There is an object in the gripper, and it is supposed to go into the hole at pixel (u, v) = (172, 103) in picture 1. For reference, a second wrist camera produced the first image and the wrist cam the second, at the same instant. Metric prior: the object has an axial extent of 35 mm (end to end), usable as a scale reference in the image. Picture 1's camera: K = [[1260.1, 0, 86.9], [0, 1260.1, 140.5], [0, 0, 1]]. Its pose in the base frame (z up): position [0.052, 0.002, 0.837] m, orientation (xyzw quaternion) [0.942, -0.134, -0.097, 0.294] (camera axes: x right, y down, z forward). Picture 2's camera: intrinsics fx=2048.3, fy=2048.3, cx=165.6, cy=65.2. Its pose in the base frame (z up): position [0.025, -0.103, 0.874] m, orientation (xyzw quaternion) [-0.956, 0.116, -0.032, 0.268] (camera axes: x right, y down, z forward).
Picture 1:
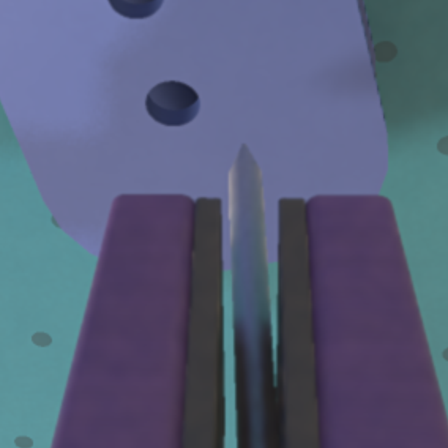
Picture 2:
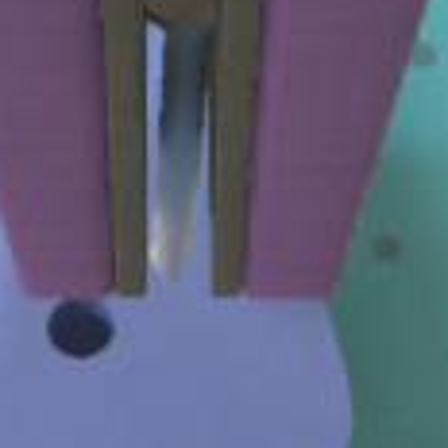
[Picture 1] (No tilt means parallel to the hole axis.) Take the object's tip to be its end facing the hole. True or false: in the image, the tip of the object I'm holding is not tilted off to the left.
False
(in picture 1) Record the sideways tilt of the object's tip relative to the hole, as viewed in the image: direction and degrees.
Left, 2°
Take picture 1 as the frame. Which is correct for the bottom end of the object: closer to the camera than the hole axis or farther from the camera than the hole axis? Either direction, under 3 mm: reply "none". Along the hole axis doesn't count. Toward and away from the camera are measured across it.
none
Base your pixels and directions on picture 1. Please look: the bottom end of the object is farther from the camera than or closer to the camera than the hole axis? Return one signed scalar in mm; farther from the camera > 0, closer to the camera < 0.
-0.7
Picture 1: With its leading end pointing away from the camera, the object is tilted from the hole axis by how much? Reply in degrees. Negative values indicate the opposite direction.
-1
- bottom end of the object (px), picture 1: (244, 145)
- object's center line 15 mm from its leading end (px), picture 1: (250, 284)
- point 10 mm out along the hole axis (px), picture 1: (165, 180)
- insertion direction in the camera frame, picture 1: [0.10, -0.58, 0.81]
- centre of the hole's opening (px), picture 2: (81, 326)
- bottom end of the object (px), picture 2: (169, 280)
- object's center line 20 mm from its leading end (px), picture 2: (181, 126)
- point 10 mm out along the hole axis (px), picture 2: (75, 257)
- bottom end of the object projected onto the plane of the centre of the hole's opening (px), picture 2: (168, 321)
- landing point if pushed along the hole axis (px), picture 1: (244, 99)
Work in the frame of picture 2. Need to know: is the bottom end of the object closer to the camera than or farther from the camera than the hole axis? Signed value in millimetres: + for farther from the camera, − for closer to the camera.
+0.1
